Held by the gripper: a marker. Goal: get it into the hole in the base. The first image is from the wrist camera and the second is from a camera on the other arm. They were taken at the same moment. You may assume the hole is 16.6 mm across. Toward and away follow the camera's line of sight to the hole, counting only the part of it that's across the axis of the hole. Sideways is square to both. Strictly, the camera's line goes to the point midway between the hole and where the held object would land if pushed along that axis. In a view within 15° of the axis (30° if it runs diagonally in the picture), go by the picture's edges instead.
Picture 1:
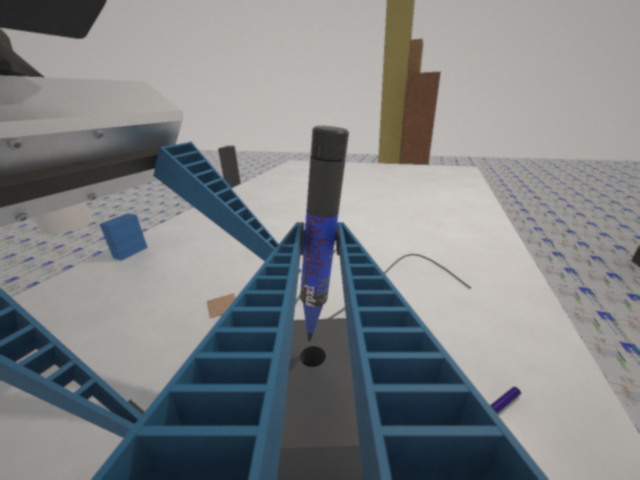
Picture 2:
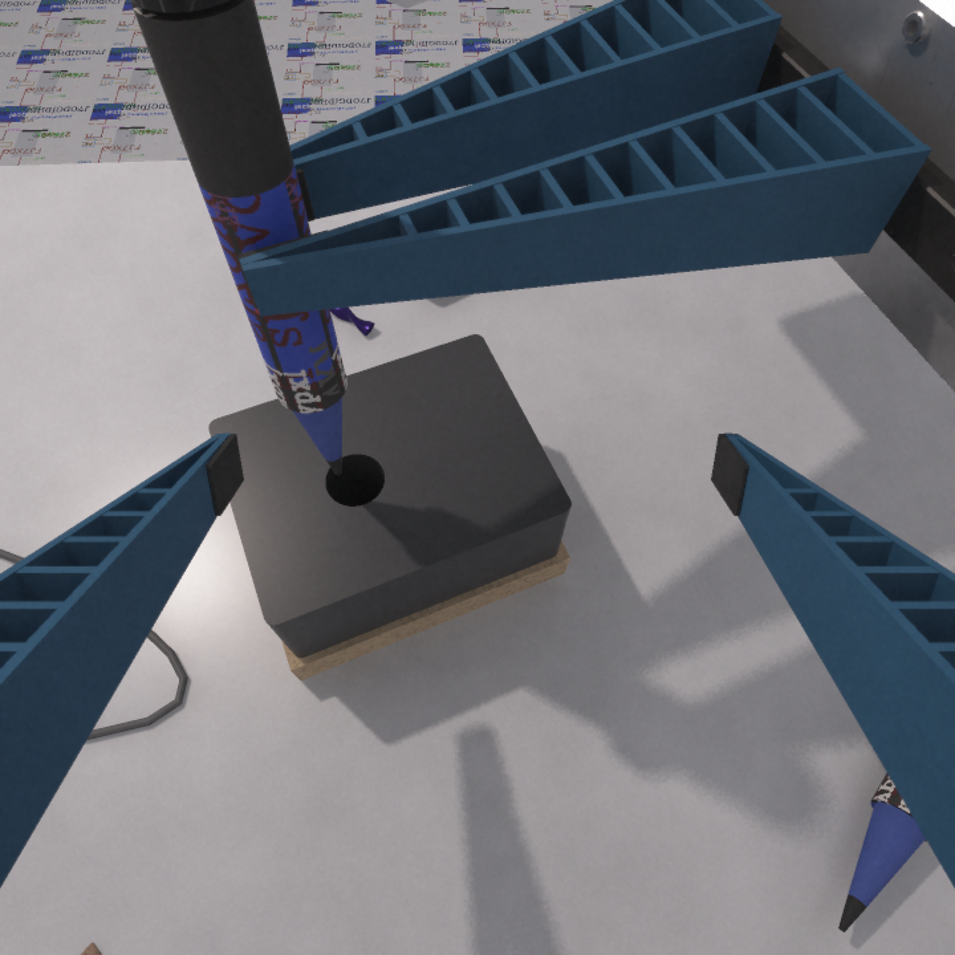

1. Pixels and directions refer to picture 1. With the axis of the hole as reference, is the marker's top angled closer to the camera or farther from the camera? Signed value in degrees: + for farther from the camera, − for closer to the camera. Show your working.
If it were straight, the marker would be seen about 45° from end-on
It's seen about 43° from end-on
Its top leans 45 - 43 = 2° closer to the camera, so its leading end points farther from the camera
Answer: -2

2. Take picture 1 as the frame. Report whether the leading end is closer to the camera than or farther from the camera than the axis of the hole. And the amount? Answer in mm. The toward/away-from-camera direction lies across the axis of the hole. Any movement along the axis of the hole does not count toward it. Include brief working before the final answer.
Picture 1: leading end at (309, 340), hole at (312, 356)
Picture 2: leading end at (338, 473), hole at (355, 479)
Let g be the gap along the axis, d the offset away from picture 1's camera, and s the offset to the right in picture 1
s ≈ -1.5 mm
In picture 1 it looks 9.4 mm out along the axis: 0.67 g + 0.75 d = 9.4
In picture 2 it looks -3.7 mm across the axis (right is positive): -0.99 d - 0.13 s = -3.7
Solving: g = 9.6 mm, d = 3.9 mm
Answer: 3.9 mm farther

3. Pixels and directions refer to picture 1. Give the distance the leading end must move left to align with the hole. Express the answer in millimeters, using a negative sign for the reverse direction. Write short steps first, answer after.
Leading end at (309, 340), hole at (312, 356)
Gap along the axis ≈ 9.8 mm
Pushed straight in, it lands at (310, 351)
Its miss has a component of 2.4 px left
Scale that way ≈ 1.57 px/mm
Offset = 2.4 / 1.57 = 1.5 mm
Answer: -1.5

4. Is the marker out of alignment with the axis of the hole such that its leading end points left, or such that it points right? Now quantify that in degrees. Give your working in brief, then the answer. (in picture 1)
Leading end at (309, 340)
50 mm back along its center line: (316, 274)
If it were straight, that would be at (304, 273)
The difference has a component of 11.2 px right
At about 1.82 px/mm, that's 11.2 / 1.82 = 6.2 mm
Its top leans asin(6.2 / 50) = 7° that way, so its leading end points left
Answer: 7 degrees left
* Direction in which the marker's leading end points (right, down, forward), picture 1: [-0.09, 0.88, 0.46]
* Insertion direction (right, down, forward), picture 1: [0.03, 0.89, 0.45]
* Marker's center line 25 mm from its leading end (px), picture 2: (319, 412)
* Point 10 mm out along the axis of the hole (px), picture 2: (349, 462)
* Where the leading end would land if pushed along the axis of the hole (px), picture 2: (344, 489)

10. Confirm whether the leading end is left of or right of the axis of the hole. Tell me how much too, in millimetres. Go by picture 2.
3.7 mm left

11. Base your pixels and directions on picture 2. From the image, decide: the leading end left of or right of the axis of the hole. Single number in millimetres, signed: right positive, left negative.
-3.7
